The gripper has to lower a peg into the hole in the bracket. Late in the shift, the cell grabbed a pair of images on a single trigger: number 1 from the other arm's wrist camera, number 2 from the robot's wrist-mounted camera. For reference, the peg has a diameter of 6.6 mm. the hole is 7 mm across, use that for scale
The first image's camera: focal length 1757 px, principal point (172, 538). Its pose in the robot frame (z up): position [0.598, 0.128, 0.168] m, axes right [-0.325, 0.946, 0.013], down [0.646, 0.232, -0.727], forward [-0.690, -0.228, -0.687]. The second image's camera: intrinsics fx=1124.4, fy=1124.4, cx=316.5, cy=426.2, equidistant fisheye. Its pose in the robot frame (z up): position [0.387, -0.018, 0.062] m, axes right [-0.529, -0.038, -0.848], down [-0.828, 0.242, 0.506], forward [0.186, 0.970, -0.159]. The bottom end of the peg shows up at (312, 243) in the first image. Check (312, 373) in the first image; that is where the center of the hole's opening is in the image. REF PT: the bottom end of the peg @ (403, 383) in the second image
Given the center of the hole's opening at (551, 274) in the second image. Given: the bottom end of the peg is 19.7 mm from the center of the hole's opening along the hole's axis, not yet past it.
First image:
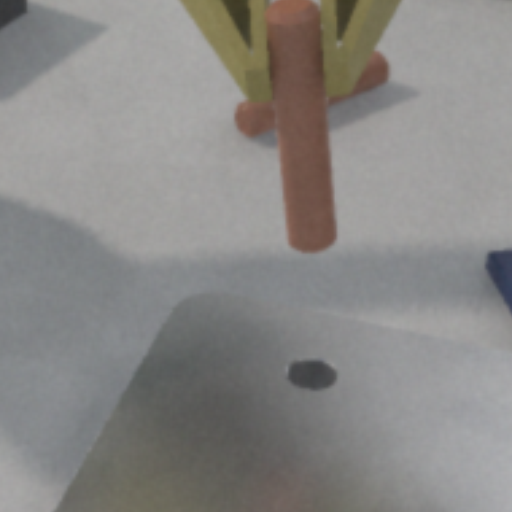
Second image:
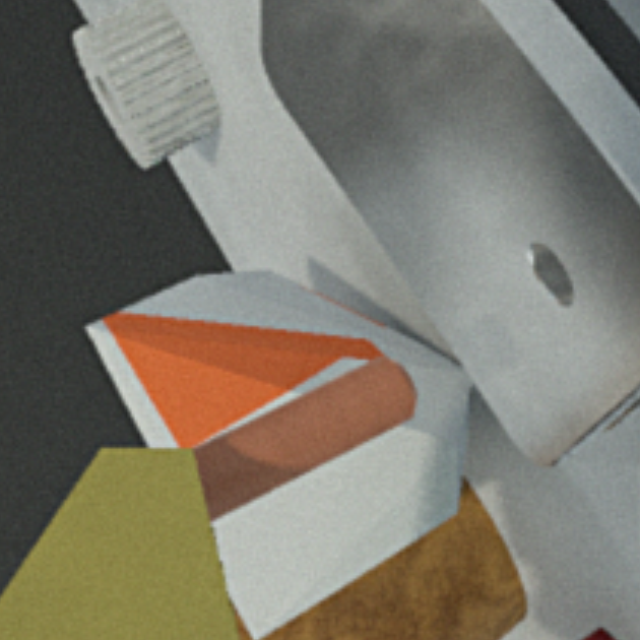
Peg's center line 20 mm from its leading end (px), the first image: (301, 110)
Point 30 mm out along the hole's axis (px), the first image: (327, 187)
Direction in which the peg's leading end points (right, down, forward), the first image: [0.13, 0.72, 0.68]
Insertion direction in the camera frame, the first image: [-0.01, 0.73, 0.69]
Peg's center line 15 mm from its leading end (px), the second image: (265, 453)
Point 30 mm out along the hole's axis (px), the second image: (298, 424)
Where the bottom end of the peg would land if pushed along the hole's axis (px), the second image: (567, 285)
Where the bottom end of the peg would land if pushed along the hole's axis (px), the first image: (303, 361)
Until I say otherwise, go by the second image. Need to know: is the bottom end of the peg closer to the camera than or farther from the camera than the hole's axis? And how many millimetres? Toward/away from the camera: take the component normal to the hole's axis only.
2 mm closer
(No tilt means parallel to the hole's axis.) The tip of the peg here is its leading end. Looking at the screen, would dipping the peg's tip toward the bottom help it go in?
No
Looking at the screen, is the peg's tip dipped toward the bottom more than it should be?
Yes
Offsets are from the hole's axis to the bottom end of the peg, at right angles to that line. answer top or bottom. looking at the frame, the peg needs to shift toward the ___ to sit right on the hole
top
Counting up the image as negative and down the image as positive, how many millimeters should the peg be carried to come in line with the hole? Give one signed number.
-2 mm
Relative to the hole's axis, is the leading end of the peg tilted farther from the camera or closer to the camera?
Farther
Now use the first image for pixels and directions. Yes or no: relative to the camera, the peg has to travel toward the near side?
Yes
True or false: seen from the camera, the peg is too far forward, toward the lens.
False
